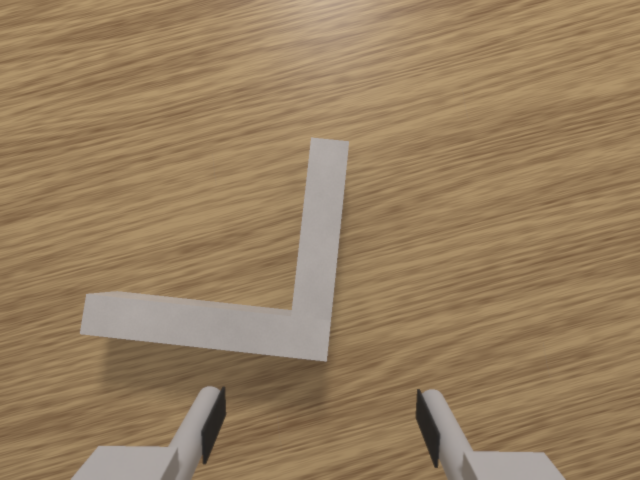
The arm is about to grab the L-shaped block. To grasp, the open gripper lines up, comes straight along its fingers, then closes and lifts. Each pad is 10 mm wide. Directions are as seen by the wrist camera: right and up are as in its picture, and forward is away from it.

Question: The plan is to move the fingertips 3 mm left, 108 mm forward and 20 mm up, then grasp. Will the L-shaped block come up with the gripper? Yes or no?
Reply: Yes

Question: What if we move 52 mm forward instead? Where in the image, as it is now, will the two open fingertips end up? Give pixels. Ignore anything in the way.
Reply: [255, 349] and [385, 351]

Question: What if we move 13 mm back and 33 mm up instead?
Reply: [213, 303] and [429, 306]
